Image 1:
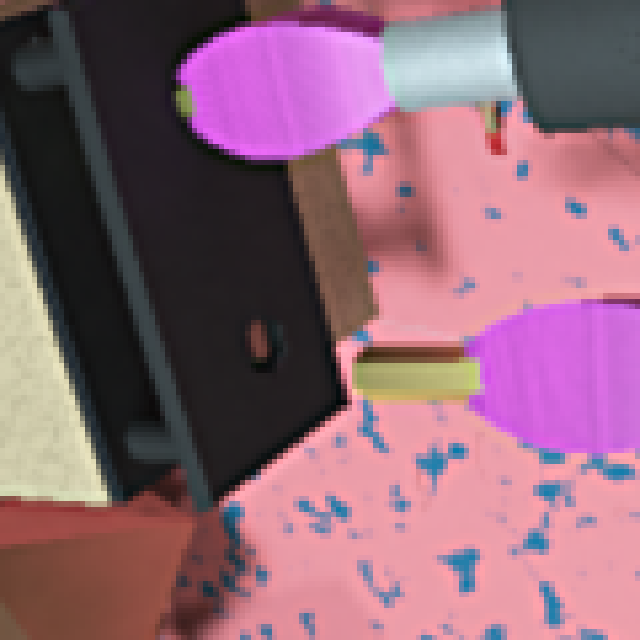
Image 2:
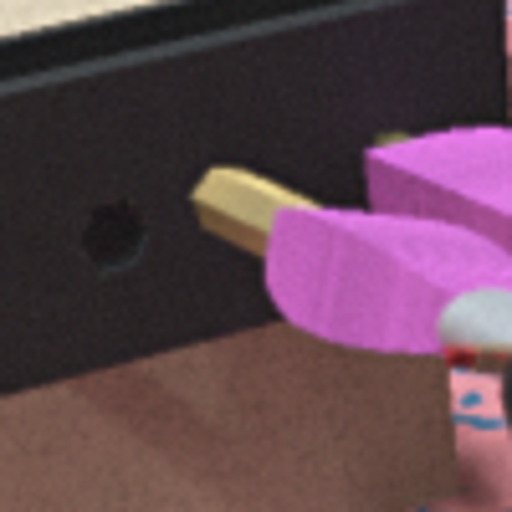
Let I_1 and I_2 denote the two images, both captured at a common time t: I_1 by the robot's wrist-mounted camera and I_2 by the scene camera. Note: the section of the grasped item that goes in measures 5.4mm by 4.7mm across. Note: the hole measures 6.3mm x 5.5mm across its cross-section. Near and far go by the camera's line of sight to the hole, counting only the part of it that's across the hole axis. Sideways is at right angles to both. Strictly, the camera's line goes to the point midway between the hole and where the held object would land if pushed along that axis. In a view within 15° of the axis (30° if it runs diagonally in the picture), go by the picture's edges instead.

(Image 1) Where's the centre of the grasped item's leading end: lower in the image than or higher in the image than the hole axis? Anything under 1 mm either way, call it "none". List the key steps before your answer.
Tip at [366, 373], hole at [265, 345]
Gap along the axis ≈ 19.3 mm
Pushed straight in, it lands at [218, 373]
Its miss has a component of 27.4 px toward the bottom of the picture
Scale that way ≈ 9.59 px/mm
Offset = 27.4 / 9.59 = 2.9 mm
Answer: Lower
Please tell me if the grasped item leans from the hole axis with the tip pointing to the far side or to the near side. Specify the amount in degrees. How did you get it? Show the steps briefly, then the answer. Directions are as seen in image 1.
If it were straight, the grasped item would be seen about 52° from end-on
It's seen about 52° from end-on
Its tail end leans 52 - 52 = 0°
Answer: 0°
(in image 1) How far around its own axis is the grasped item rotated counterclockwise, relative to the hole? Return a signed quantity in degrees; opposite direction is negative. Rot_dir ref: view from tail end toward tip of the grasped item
-18
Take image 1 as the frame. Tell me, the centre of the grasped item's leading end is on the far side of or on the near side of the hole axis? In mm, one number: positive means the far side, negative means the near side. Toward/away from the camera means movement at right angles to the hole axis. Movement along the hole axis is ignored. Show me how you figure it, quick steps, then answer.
Image 1: tip at [366, 373], hole at [265, 345]
Image 2: tip at [220, 198], hole at [115, 236]
Let g be the gap along the axis, d the offset away from image 1's camera, and s the offset downward in image 1
s ≈ 2.9 mm
In image 1 it looks 9.5 mm out along the axis: 0.75 g + 0.66 d - 0.01 s = 9.5
In image 2 it looks -6.5 mm across the axis (down is positive): 0.97 d + 0.25 s = -6.5
Solving: g = 19.3 mm, d = -7.4 mm
Answer: -7.4
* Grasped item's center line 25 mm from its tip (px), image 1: [596, 373]
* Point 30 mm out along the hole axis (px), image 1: [503, 342]
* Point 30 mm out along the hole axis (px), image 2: [293, 331]
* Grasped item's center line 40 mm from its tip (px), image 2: [499, 333]
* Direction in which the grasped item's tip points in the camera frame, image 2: [-0.46, -0.11, 0.88]
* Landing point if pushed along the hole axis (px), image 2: [110, 144]
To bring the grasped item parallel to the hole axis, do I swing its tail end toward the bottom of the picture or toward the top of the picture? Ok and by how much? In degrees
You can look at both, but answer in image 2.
0°
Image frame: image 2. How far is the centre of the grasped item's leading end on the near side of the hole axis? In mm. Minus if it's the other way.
4.5
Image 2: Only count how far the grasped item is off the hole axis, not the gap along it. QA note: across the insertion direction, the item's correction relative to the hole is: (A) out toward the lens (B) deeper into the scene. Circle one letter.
B
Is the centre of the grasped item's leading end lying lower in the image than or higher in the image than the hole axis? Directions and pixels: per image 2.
Higher
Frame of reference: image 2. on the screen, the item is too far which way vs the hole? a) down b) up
b
